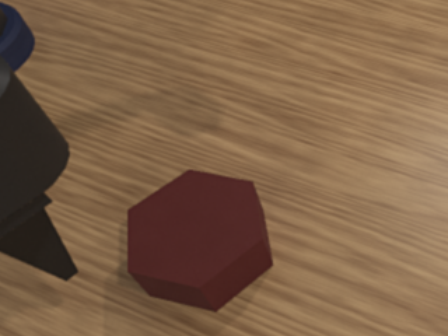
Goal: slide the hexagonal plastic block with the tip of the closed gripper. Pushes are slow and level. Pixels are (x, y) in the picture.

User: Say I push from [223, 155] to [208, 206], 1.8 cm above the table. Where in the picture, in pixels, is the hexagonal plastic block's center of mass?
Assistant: [202, 238]

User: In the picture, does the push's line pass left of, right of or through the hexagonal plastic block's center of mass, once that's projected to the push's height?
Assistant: Through it

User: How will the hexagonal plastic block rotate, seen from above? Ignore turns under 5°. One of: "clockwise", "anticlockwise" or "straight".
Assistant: straight
